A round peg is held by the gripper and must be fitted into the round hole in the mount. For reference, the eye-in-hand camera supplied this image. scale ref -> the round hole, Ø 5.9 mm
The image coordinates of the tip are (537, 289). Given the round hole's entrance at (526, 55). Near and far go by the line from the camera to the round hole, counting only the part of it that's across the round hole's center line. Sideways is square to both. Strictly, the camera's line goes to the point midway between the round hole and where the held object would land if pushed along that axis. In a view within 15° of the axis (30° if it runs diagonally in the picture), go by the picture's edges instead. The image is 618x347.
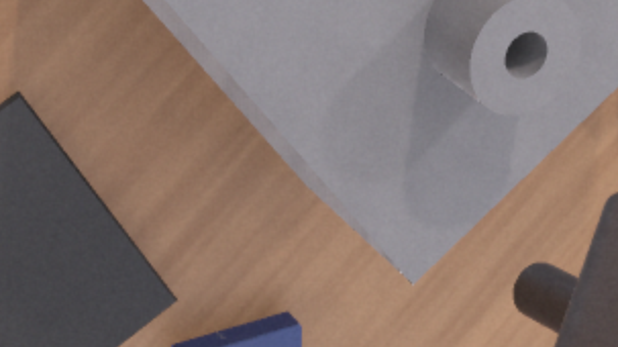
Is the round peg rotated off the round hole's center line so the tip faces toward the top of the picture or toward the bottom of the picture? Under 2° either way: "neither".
down

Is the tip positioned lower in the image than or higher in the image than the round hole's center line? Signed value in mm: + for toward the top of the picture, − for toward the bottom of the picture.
-19

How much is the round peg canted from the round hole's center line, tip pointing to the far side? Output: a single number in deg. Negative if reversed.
9

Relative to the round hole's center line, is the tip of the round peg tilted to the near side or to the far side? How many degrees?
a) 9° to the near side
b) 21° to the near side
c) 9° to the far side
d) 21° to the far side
c

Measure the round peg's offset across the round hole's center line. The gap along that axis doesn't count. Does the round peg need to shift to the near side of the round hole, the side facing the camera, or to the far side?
far

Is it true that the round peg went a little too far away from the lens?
No
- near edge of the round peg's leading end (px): (517, 276)
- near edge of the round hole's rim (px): (510, 43)
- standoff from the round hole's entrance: 45 mm
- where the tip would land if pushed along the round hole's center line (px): (320, 106)
